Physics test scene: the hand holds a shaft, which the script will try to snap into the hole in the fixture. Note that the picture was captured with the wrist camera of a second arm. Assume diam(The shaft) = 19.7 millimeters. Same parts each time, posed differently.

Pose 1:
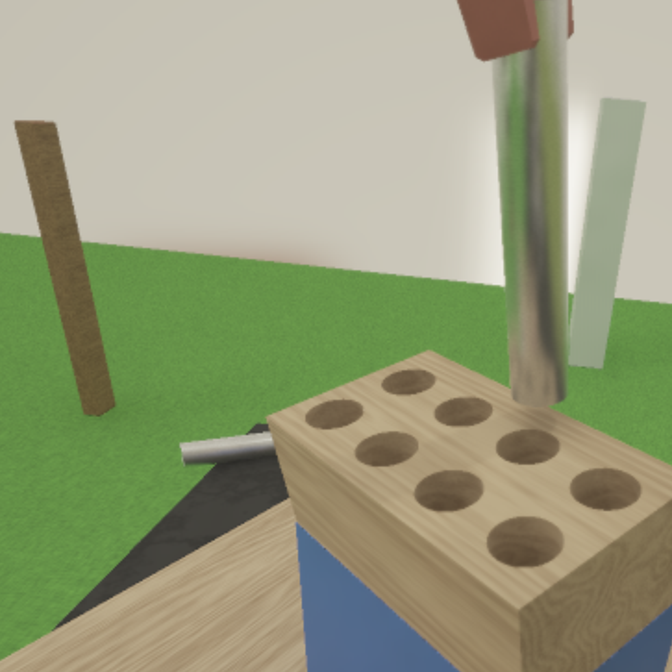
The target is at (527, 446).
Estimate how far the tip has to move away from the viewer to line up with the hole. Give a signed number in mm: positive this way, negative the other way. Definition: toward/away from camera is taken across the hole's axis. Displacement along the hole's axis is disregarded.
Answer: -17.9
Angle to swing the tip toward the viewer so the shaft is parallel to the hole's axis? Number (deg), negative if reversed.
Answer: 0
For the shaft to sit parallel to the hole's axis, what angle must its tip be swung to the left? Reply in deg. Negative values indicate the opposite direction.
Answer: 1

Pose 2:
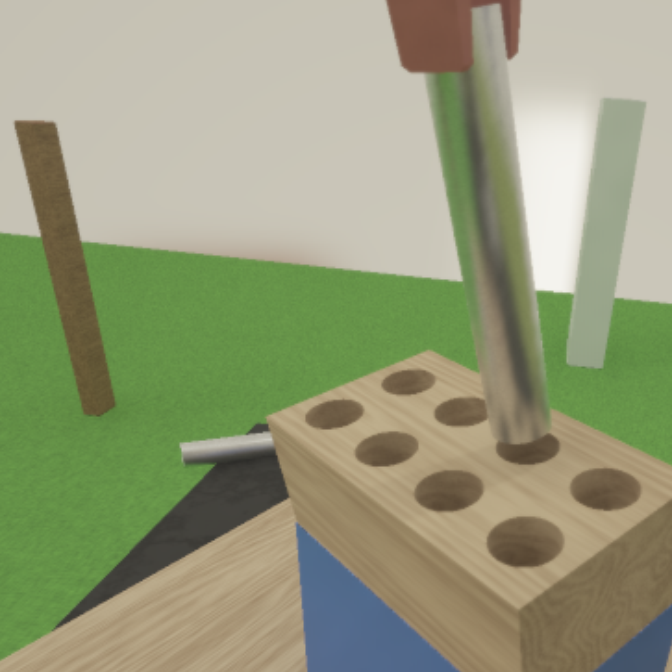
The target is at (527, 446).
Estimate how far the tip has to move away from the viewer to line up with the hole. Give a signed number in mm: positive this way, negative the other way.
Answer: 3.3
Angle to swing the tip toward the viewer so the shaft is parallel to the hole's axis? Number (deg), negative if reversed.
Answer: 0
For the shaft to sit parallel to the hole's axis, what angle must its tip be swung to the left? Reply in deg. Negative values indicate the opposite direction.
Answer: 6

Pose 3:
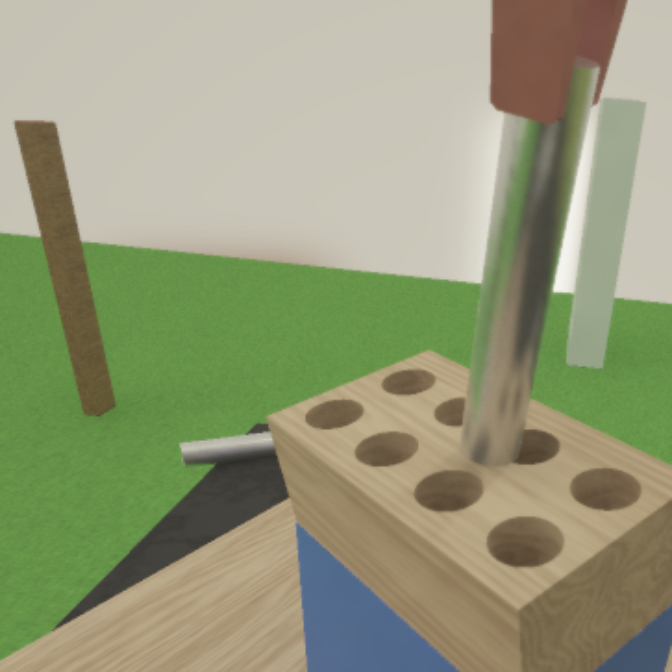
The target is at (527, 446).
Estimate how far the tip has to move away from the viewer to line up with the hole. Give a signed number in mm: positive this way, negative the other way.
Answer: 2.9
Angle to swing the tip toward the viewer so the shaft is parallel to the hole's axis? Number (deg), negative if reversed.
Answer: 4
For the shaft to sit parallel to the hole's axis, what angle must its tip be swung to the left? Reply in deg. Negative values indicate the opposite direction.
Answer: -11

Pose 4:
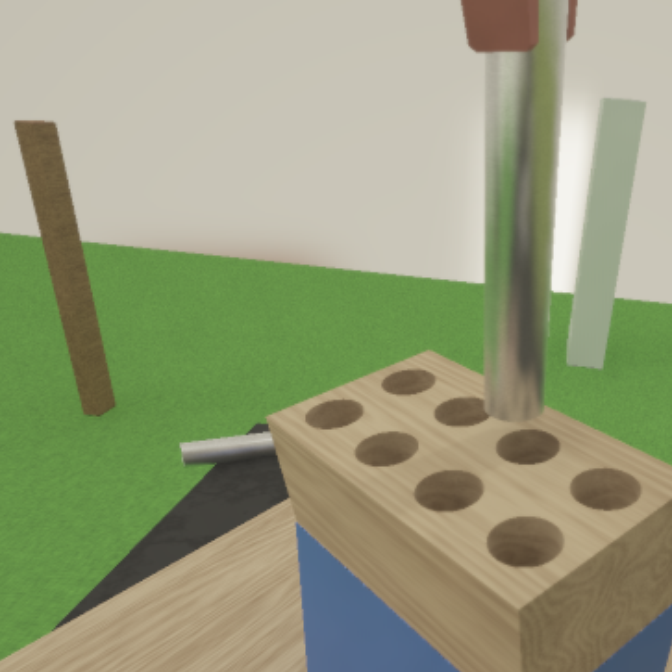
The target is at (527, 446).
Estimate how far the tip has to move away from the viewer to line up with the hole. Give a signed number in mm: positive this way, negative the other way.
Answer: -5.9
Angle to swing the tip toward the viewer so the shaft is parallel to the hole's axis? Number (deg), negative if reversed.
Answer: -1
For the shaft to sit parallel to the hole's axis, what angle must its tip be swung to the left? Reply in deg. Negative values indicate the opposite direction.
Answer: -4

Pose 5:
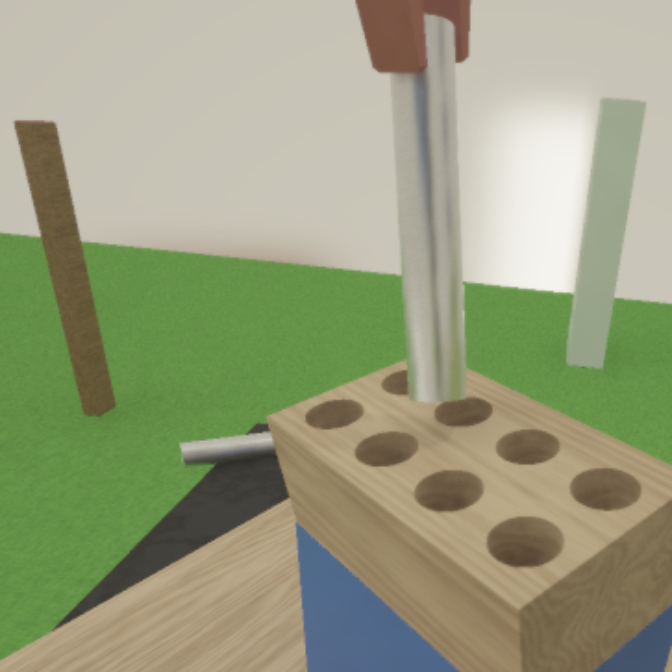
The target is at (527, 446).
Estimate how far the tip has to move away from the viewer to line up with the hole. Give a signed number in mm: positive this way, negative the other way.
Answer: -16.3
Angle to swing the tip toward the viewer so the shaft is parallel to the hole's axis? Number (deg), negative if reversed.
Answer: -21
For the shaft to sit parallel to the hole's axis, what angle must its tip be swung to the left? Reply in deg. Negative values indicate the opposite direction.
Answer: -3

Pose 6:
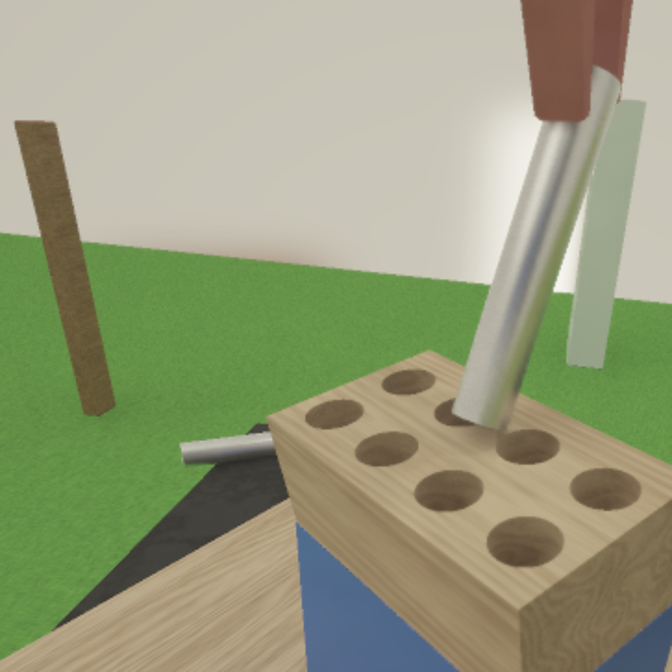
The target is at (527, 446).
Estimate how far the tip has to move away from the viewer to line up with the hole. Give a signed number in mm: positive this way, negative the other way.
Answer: -8.6
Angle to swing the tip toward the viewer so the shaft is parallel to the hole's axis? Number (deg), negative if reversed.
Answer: -24
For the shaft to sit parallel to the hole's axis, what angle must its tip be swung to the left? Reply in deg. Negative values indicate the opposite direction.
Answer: -21

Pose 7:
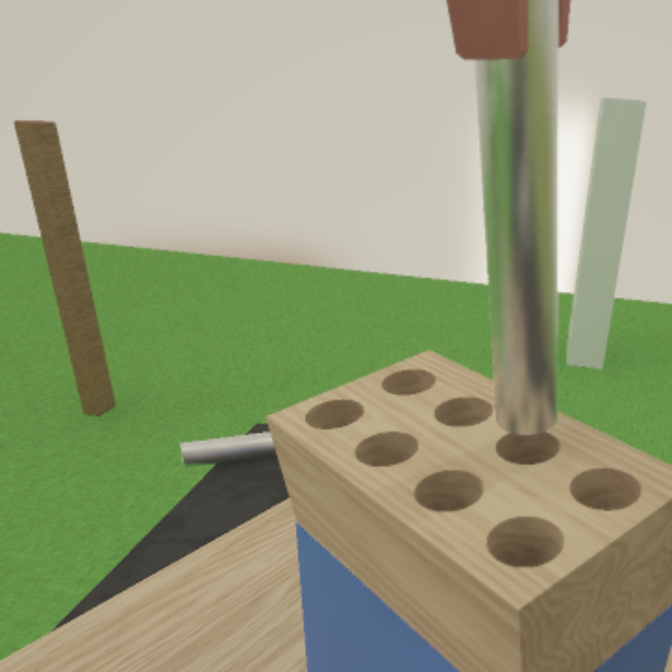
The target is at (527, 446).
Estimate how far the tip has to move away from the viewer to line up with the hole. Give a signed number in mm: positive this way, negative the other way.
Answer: 0.0
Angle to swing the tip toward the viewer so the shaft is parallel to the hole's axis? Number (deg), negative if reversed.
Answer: 0
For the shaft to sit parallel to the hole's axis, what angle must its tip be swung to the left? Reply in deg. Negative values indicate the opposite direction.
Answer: 0

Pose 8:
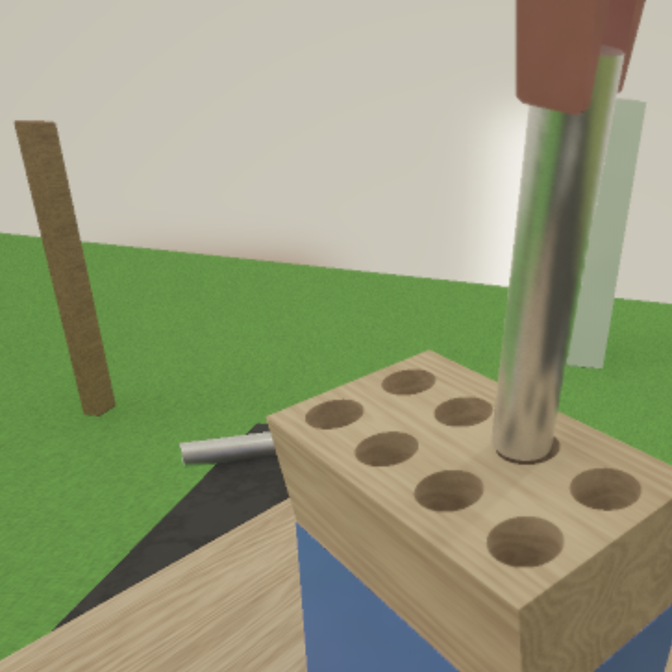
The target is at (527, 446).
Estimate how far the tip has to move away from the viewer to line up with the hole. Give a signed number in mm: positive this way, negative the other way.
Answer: 1.7
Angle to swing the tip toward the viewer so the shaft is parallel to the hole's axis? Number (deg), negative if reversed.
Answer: 4
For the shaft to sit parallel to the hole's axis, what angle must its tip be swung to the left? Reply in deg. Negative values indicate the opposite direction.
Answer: -8
